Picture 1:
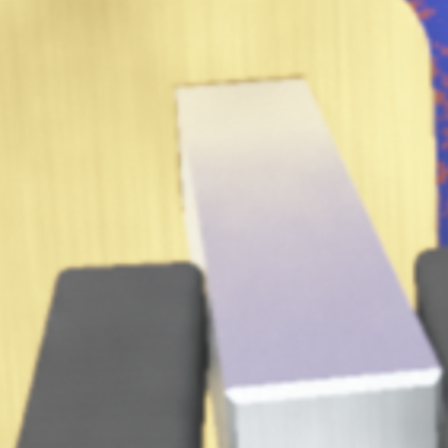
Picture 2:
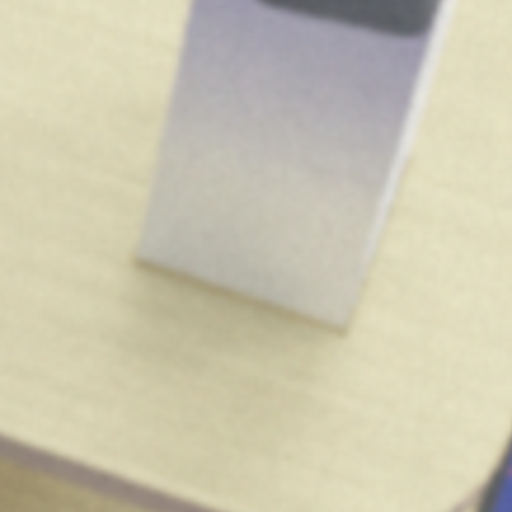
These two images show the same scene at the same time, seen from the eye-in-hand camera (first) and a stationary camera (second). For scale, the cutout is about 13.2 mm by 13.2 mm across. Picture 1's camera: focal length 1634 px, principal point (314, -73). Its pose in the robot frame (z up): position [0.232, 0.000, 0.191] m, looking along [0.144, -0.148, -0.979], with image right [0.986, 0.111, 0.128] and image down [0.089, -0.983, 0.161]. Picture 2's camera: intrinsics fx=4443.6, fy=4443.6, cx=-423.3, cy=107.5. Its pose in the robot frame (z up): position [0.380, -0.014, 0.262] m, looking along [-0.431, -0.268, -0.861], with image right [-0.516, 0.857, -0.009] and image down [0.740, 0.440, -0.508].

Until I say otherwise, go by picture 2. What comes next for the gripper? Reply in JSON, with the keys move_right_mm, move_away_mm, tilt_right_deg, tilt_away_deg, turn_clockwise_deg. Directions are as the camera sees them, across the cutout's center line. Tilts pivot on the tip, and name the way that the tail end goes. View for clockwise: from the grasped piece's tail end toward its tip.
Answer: {"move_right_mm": 0.0, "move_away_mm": 0.0, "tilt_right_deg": 0, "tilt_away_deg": 0, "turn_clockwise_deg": 0}
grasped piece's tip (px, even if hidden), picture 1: (243, 143)
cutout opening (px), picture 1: (243, 143)
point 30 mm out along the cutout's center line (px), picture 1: (274, 248)
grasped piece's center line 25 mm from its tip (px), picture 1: (267, 228)
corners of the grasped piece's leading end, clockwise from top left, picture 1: (181, 91), (298, 82), (303, 194), (188, 203)
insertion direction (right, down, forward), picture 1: [-0.13, -0.16, 0.98]
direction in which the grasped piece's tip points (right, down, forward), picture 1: [-0.12, -0.16, 0.98]
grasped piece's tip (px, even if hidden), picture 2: (272, 207)
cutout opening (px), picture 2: (271, 209)
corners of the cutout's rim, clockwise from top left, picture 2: (199, 84), (411, 155), (346, 338), (129, 264)
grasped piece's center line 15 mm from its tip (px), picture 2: (306, 76)
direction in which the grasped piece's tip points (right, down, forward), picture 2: [0.01, 0.51, 0.86]
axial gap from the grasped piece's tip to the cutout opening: 0.2 mm
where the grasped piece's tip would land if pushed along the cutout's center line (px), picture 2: (271, 209)
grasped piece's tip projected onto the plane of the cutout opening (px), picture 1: (243, 142)
